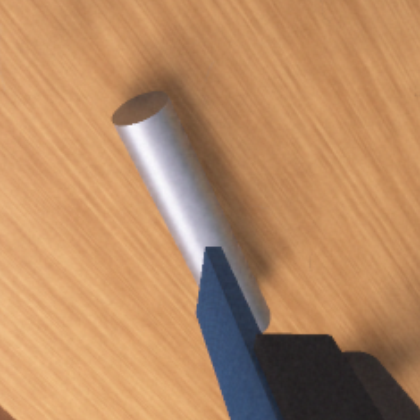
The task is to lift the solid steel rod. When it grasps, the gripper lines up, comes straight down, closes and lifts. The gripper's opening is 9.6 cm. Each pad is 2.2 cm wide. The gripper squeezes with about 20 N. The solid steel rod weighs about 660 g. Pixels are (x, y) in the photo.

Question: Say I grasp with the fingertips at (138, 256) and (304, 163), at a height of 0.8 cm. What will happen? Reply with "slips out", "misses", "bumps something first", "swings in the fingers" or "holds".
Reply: holds
